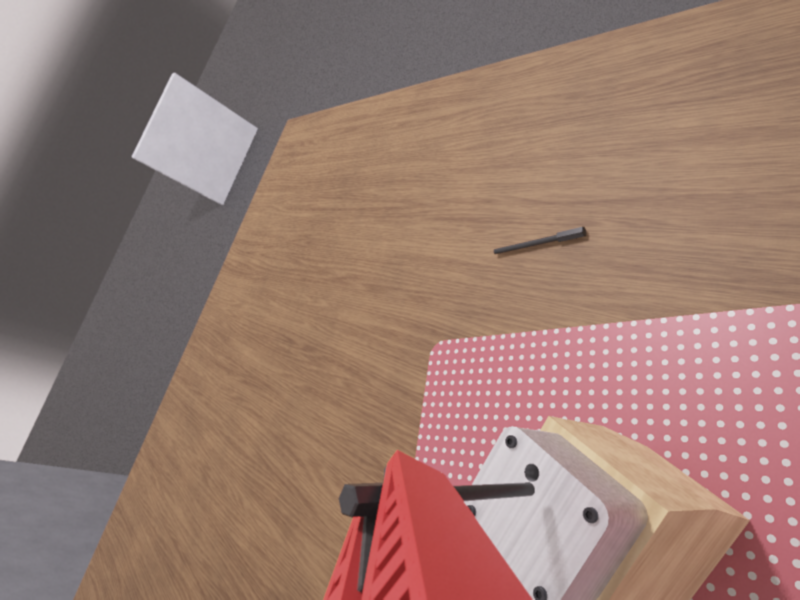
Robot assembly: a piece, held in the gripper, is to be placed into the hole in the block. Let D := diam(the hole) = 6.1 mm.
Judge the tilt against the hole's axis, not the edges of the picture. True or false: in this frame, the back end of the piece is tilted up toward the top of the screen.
False
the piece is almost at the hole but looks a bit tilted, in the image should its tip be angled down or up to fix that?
its tip should be angled down.
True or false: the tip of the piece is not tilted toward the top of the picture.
False
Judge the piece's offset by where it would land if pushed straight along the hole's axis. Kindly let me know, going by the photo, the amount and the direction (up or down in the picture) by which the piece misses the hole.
Down, 5.2 mm
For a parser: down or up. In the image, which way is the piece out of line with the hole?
down
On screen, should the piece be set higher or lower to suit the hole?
higher
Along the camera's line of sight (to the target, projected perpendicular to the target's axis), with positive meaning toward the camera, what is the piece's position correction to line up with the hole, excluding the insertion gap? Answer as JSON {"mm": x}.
{"mm": -4.3}
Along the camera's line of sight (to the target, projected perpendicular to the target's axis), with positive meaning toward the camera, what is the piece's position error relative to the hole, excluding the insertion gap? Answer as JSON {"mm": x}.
{"mm": 4.3}
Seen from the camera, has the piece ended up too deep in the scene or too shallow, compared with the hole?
Too shallow
